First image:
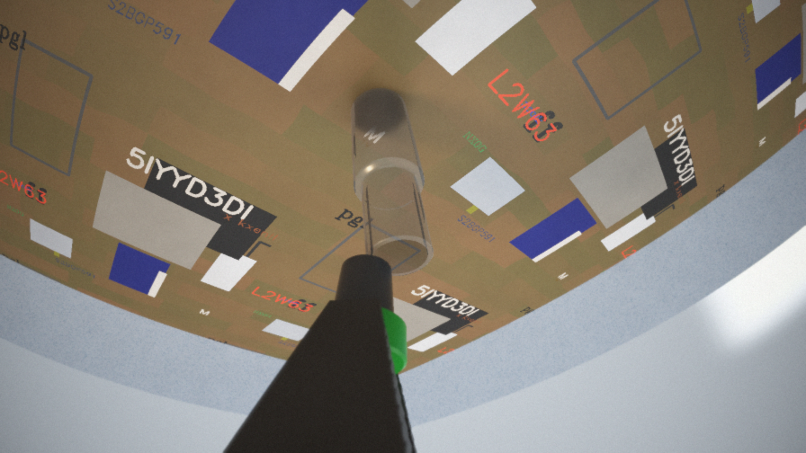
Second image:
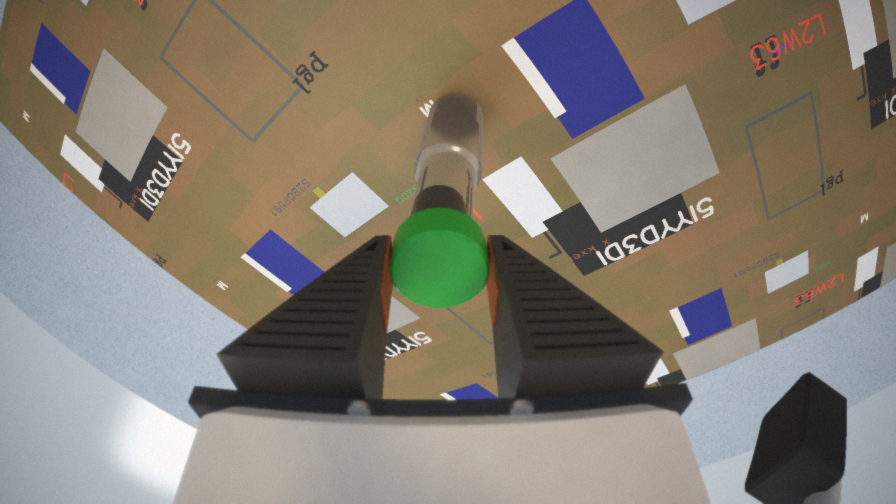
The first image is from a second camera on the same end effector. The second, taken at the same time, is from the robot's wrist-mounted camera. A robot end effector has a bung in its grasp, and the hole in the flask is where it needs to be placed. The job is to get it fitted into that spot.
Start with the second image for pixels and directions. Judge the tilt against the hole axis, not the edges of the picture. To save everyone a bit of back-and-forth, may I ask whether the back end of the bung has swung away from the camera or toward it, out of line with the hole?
Toward
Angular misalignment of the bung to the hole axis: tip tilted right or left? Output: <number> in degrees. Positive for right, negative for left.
-5
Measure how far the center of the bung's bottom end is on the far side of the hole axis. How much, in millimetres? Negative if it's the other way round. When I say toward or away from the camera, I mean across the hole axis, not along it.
-14.1
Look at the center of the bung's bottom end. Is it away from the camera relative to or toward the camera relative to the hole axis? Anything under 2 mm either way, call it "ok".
Toward
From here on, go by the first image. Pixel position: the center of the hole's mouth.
[400, 257]
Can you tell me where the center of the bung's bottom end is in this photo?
[366, 271]
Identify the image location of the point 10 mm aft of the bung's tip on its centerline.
[364, 291]
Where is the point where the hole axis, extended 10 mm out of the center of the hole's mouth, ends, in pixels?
[403, 278]
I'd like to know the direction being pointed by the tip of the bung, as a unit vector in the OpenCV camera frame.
[0.00, -0.72, 0.69]
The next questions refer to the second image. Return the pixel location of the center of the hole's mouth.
[439, 228]
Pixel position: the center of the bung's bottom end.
[439, 207]
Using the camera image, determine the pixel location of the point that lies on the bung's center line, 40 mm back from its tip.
[439, 272]
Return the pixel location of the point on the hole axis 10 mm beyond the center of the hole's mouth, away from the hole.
[437, 243]
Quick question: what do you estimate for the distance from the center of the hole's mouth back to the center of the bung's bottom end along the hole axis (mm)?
4.4 mm
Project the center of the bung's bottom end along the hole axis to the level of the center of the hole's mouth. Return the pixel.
[440, 201]
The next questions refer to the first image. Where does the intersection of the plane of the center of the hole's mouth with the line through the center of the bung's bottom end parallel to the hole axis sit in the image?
[365, 262]
